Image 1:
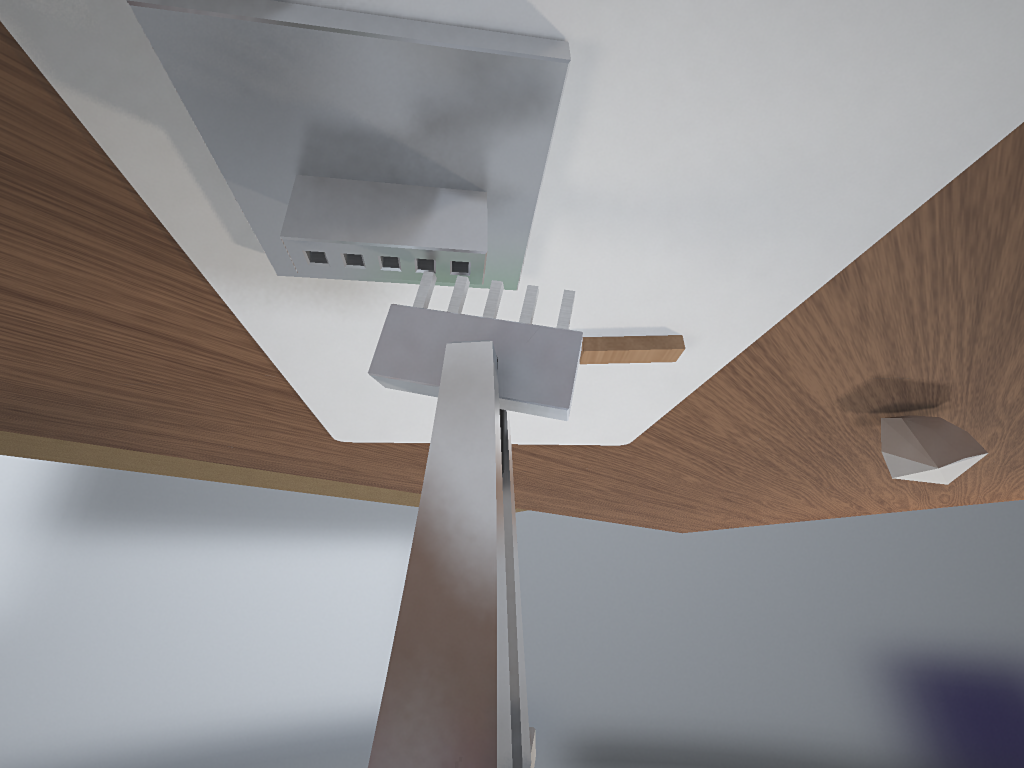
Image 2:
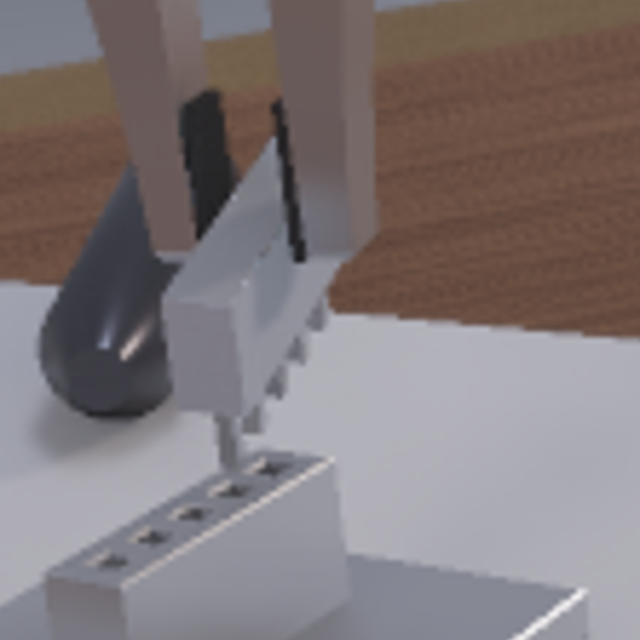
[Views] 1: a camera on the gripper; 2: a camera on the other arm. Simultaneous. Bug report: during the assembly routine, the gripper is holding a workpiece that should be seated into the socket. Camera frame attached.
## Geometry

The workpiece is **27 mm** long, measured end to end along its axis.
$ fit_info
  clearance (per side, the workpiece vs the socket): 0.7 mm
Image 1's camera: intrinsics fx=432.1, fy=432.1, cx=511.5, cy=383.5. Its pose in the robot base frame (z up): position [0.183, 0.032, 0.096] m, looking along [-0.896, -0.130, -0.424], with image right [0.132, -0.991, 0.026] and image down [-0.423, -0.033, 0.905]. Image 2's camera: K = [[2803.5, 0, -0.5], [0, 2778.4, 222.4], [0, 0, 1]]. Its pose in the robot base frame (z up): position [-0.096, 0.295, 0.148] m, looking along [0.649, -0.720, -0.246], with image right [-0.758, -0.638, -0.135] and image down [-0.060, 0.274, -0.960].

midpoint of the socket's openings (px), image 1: (389, 263)
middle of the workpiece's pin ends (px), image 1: (498, 283)
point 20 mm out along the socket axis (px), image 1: (380, 339)
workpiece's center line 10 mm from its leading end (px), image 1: (487, 323)
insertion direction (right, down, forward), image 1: [-0.03, -0.91, 0.42]
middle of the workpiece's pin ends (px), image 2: (277, 393)
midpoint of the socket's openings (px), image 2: (193, 512)
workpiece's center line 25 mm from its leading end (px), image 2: (257, 226)
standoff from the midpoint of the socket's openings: 6.6 mm
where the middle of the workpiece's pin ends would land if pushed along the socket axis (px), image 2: (283, 441)
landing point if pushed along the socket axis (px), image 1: (497, 260)

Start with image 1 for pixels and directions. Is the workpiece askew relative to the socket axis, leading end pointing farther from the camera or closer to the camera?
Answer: closer

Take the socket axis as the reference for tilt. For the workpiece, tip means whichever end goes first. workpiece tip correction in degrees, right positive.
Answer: -12

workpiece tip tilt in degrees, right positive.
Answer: 12

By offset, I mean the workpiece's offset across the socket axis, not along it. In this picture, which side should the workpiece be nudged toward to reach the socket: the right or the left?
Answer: It should be nudged toward the left.

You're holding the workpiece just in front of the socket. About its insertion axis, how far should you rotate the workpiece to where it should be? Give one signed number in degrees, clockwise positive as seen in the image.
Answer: +13°

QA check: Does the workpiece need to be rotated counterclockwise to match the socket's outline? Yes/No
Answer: No

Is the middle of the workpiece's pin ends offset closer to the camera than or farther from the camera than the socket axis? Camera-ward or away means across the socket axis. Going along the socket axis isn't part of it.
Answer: closer
